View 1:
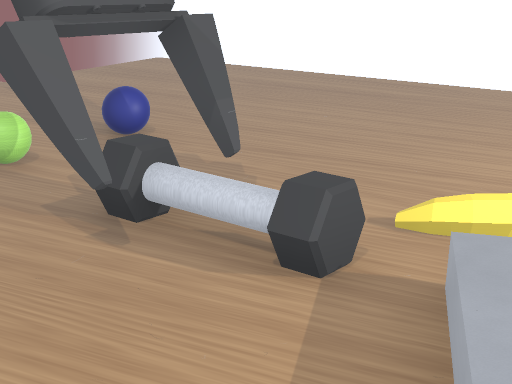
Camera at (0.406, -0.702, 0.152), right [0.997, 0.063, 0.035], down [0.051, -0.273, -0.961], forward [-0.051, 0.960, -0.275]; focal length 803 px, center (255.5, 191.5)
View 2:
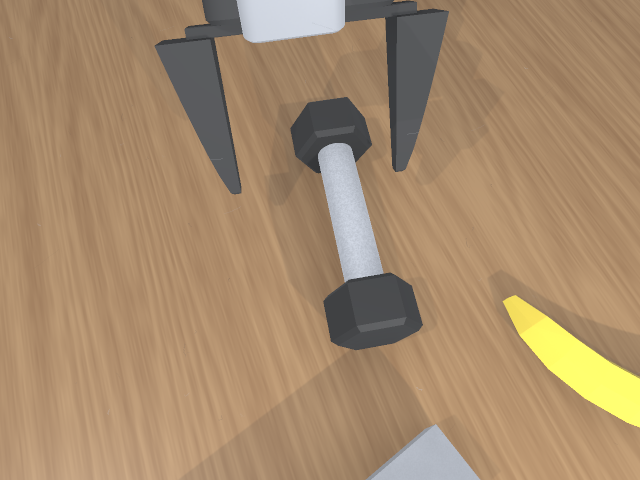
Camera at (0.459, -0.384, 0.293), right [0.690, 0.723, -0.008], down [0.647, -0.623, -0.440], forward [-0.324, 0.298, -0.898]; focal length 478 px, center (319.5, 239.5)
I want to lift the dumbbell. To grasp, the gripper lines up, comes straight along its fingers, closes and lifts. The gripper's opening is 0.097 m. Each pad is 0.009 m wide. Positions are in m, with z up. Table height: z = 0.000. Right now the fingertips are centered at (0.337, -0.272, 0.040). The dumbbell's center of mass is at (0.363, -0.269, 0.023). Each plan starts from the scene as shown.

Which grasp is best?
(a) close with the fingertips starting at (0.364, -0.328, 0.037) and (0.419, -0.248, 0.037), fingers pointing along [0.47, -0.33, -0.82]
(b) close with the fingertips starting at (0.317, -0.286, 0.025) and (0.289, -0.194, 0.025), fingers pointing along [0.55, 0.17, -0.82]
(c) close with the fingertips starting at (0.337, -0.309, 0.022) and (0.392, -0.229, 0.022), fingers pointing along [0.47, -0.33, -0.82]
(c)

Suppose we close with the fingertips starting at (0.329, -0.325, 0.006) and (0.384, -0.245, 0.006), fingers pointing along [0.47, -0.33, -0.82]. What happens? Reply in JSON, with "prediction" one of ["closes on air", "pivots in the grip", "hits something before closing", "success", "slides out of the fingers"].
{"prediction": "success"}

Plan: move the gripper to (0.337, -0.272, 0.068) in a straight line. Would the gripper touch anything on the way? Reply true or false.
false
